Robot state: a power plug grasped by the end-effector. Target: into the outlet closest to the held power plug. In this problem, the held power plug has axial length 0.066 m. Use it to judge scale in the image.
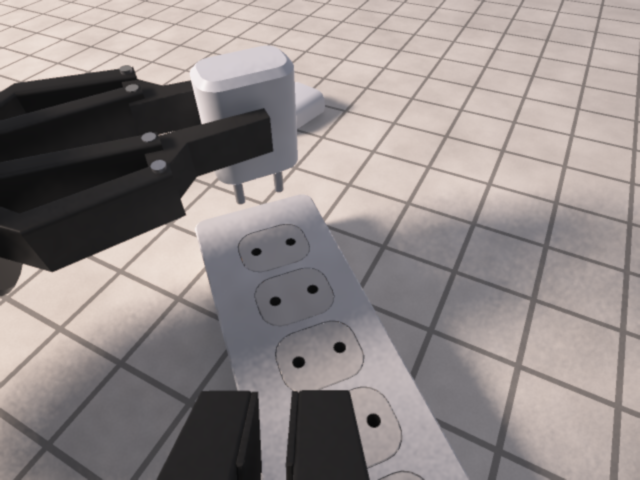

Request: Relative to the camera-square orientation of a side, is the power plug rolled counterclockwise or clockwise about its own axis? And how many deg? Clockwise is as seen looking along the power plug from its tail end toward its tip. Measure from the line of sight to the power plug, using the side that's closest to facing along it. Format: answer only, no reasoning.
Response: Counterclockwise, 14°

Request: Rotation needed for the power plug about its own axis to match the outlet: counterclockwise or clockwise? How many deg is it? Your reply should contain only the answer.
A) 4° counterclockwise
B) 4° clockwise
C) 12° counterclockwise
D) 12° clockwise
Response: B

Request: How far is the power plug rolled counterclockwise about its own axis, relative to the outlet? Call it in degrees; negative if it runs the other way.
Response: +4

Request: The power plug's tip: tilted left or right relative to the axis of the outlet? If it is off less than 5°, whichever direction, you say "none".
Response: none

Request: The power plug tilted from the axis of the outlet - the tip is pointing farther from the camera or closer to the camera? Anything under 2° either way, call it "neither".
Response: Farther
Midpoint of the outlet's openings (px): (273, 246)
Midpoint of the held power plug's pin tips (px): (260, 195)
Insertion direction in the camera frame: [0.02, 0.68, 0.73]
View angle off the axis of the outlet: 43°
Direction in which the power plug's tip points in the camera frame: [0.00, 0.63, 0.78]

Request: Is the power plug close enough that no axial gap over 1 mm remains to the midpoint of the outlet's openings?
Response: No
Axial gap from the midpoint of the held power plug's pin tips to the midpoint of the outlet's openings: 0.0367 m
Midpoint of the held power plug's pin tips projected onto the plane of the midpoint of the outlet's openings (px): (268, 248)
